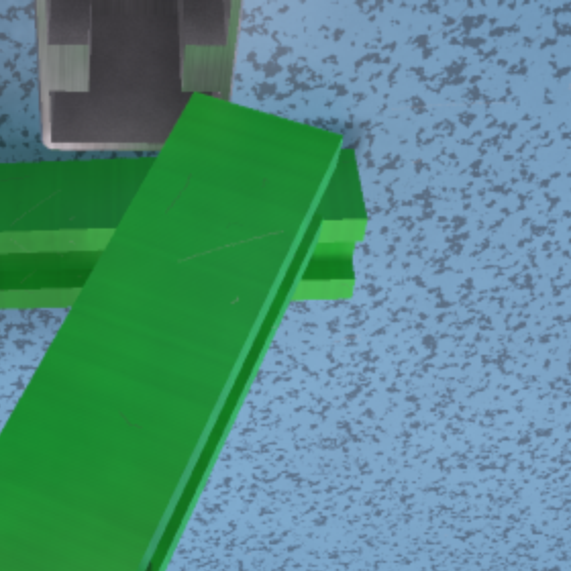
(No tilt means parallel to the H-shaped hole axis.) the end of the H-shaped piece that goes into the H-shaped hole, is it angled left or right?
right
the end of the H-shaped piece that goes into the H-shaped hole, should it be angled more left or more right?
left
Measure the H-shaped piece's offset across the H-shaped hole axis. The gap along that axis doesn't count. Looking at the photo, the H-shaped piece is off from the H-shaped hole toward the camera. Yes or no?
No
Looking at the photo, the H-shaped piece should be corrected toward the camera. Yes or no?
Yes
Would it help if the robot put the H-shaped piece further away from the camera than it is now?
No
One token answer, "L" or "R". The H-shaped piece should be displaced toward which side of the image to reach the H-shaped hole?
L
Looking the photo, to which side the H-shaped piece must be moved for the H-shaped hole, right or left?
Left
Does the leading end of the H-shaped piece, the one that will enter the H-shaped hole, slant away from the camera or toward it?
toward
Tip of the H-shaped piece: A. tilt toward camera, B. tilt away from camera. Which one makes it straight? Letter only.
B
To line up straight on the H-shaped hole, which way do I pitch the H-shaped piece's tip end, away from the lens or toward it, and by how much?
Away from the lens, 6°
